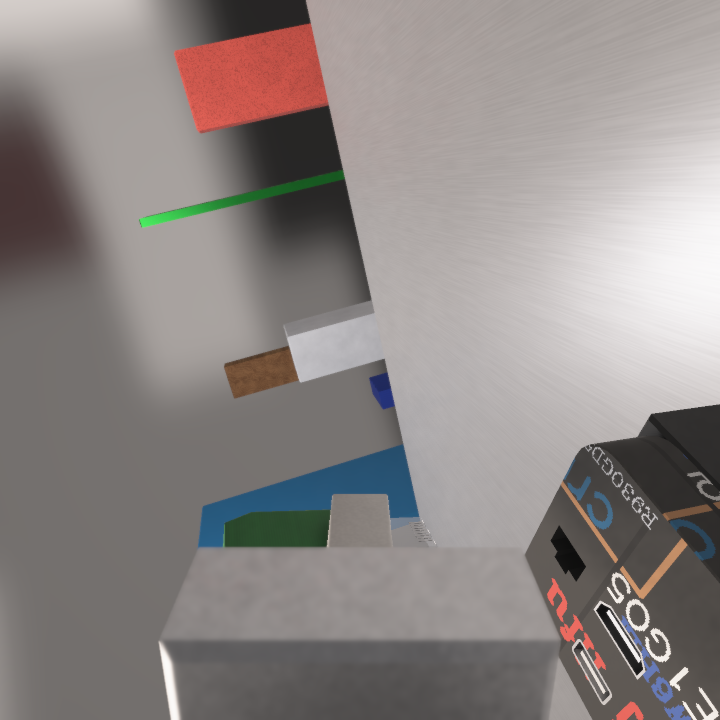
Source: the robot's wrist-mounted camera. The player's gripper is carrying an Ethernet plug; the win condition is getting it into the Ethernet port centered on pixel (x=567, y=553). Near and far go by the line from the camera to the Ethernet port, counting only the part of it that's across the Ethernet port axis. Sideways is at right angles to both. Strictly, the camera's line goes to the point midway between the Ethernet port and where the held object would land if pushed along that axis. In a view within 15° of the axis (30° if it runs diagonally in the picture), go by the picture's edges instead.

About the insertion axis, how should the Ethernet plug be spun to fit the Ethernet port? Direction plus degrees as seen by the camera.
CW 19.7°

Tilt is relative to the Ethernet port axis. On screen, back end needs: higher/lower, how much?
Lower, 7.3°

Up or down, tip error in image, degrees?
Down 7.3°

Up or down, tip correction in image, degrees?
Up 7.3°

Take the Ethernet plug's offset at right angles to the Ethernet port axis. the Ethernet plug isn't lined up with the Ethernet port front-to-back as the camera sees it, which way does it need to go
forward, toward the camera

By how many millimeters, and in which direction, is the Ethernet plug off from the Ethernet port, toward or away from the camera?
2.5 mm away from the camera

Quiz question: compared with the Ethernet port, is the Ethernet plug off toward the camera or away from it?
Away from it

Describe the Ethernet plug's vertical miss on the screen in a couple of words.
Too far up

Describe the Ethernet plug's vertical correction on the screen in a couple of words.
Move it down
